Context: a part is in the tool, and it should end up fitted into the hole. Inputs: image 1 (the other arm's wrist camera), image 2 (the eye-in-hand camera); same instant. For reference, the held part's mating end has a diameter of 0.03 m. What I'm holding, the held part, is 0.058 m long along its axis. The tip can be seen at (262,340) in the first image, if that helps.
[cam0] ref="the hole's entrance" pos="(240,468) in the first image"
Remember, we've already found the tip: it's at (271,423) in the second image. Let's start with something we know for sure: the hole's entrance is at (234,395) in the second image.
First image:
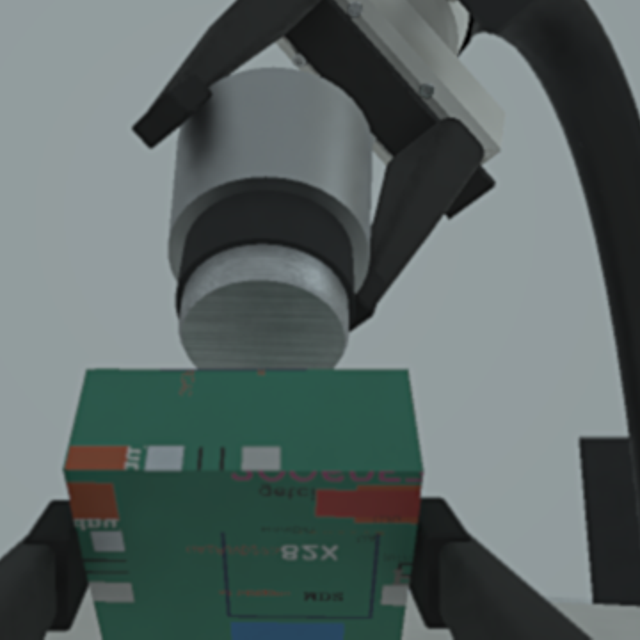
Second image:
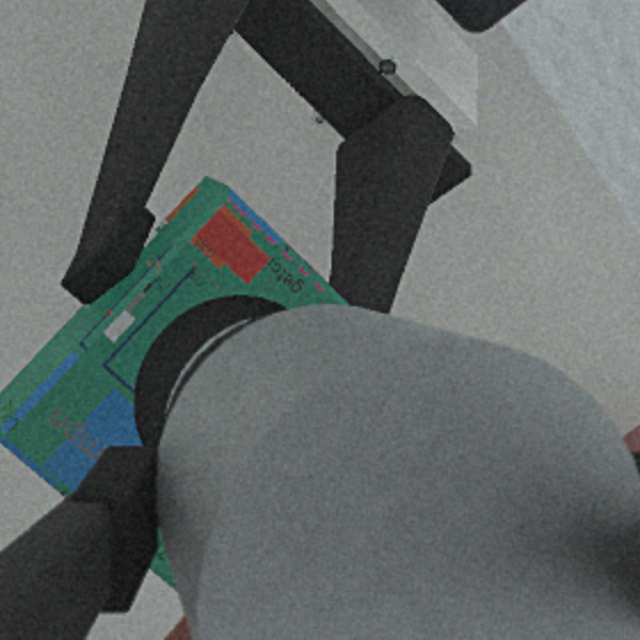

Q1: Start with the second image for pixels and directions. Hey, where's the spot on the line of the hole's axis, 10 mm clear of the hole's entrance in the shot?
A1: (249,413)
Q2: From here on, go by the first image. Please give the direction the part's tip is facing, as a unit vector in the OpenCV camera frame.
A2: [-0.06, 0.62, -0.79]
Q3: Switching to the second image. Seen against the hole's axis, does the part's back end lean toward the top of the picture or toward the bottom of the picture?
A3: up
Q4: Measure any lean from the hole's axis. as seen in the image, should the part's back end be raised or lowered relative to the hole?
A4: it should be lowered.
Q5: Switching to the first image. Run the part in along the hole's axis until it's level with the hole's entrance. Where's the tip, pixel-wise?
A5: (259,461)
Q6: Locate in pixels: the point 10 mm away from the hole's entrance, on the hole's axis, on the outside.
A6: (243,418)
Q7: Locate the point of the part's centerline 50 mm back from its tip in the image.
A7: (273,173)
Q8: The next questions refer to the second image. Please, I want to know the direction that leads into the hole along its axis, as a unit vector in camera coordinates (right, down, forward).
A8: [-0.31, -0.02, 0.95]
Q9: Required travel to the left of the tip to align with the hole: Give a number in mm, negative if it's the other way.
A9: -1
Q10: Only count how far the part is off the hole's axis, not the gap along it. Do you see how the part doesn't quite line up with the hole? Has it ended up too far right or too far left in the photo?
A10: It's ended up too far left.
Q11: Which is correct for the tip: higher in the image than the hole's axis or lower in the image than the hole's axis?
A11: higher
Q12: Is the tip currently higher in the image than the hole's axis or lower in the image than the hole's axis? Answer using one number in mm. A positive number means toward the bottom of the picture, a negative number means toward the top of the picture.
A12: -3
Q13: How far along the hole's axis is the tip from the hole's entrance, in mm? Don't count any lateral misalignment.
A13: 26 mm
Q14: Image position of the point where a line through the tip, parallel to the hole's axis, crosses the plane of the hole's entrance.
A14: (228,374)
